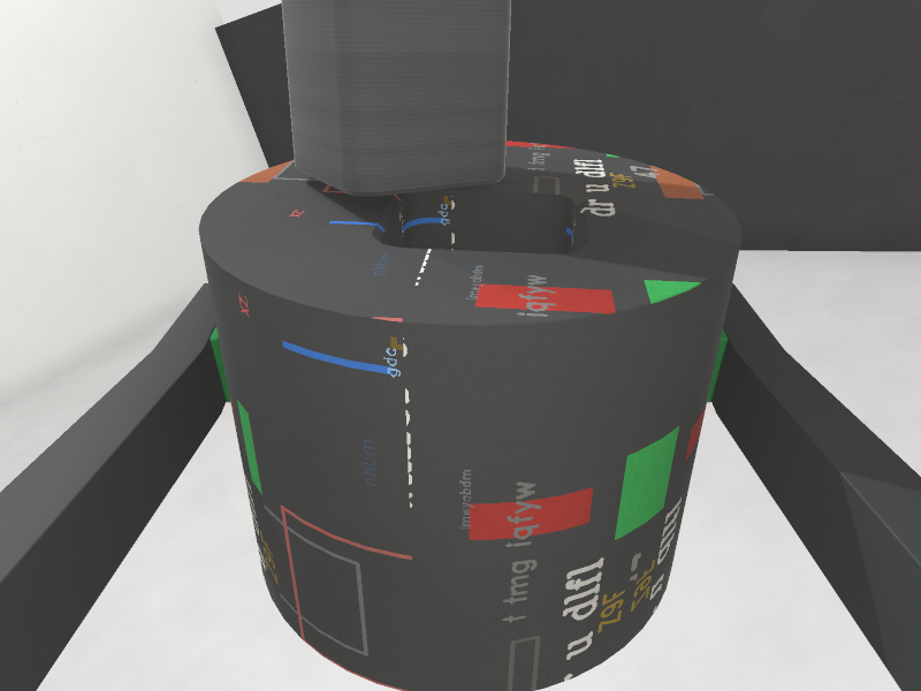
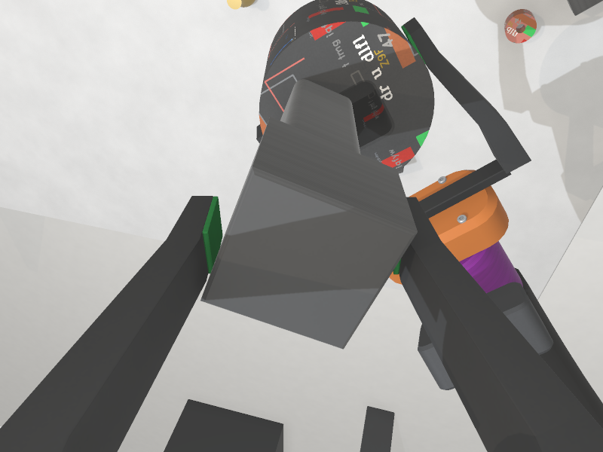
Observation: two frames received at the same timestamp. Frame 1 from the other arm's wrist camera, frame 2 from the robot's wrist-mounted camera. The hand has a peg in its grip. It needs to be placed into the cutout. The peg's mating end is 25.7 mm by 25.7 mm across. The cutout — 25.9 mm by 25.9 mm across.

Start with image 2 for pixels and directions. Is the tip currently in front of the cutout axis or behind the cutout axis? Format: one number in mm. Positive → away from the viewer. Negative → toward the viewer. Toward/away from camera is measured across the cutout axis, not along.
-5.7
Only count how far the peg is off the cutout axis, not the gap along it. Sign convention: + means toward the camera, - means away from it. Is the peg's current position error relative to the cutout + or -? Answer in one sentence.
The error is +.
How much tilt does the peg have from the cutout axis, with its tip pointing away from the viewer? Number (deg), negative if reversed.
5
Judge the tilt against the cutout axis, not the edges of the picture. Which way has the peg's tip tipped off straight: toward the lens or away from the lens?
Away from the lens, by 5°.
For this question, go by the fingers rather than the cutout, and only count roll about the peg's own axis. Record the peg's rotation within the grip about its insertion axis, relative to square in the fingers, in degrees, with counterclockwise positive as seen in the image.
-22°
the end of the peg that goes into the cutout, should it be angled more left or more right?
left
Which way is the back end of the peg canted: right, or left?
It's canted left.
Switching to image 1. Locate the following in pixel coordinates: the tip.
(398,174)
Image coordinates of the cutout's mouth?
(484,212)
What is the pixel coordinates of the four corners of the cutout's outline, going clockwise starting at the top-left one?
(407,182), (574,188), (583,252), (373,243)
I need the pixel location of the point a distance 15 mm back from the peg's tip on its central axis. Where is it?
(395,69)
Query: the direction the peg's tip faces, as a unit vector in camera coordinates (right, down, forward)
[-0.02, 0.91, 0.41]
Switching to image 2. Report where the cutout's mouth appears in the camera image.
(355,120)
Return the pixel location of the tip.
(314,116)
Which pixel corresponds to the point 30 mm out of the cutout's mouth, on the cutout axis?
(363,150)
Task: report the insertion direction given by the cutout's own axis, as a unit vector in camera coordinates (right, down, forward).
[-0.02, -0.57, 0.82]
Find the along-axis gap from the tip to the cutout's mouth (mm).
1.7
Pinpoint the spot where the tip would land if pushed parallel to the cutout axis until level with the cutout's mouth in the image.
(314,114)
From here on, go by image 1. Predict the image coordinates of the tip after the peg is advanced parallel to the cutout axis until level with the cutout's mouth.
(398,185)
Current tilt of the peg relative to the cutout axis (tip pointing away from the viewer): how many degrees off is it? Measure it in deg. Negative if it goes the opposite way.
-6
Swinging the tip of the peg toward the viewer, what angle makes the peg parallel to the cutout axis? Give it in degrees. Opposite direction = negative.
-6
